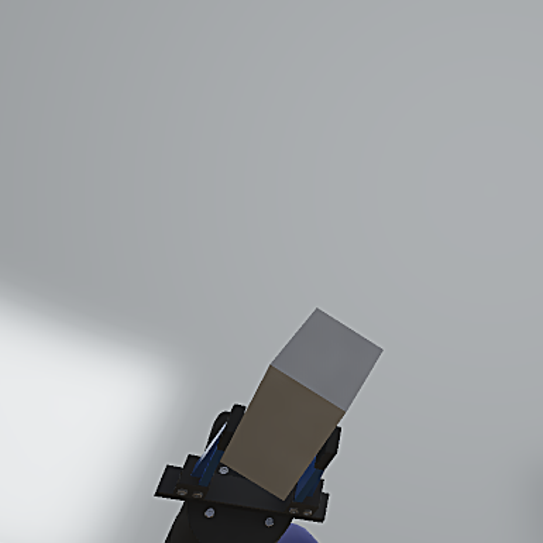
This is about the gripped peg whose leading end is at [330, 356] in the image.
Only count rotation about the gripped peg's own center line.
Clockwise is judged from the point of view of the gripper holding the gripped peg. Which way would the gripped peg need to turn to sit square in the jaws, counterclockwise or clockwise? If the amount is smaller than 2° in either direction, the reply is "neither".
clockwise
